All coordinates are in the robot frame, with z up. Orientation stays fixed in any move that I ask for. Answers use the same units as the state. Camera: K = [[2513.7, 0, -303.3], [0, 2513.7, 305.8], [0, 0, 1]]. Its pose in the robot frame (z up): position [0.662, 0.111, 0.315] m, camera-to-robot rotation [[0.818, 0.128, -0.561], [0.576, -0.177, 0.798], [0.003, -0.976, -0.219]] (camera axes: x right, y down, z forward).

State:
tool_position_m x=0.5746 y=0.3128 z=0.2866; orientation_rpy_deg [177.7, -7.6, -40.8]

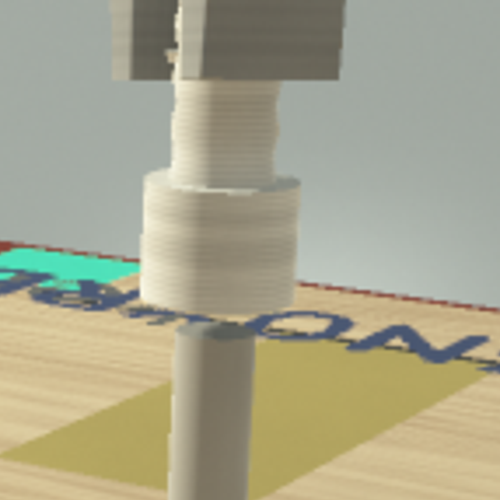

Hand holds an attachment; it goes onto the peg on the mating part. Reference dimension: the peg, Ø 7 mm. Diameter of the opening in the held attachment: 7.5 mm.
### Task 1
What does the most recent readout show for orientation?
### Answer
[177.7, -7.6, -40.8]
